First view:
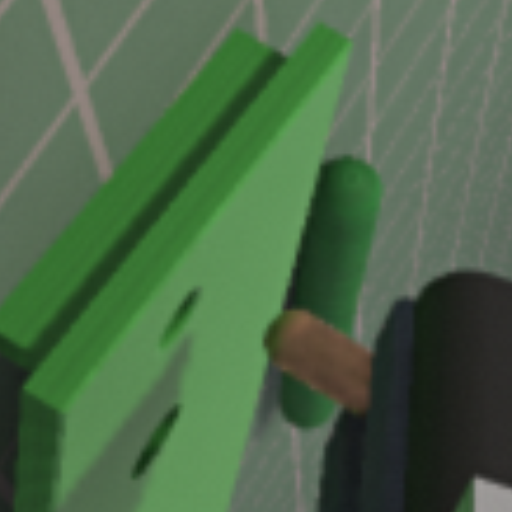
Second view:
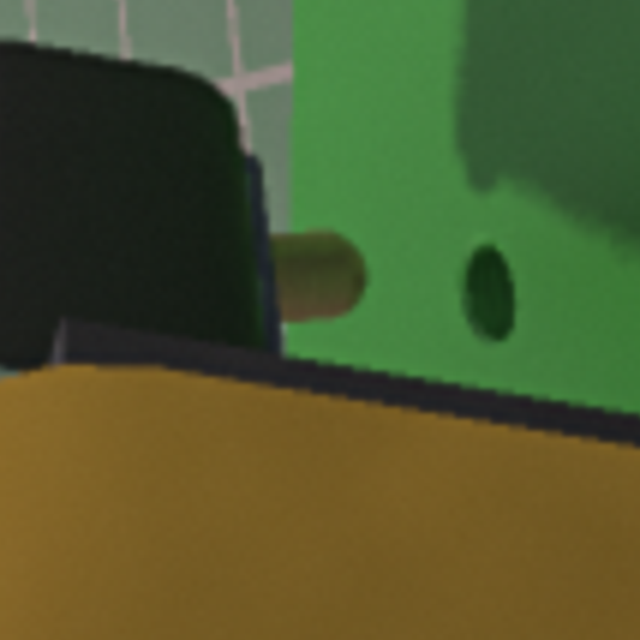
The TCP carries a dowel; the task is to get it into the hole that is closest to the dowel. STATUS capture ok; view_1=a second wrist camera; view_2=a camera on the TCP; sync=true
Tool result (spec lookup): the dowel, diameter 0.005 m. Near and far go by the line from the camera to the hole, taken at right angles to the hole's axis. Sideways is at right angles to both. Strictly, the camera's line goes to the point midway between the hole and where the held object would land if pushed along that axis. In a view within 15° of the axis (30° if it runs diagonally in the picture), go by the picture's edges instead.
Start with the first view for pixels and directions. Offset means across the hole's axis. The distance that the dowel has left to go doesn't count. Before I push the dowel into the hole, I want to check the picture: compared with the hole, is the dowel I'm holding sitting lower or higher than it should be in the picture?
higher

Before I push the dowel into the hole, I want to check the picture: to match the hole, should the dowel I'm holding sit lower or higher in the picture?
lower

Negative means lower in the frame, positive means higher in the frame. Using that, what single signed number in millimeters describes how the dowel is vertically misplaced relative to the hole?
+3.4 mm

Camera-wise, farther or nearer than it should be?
Farther

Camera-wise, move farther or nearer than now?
Nearer
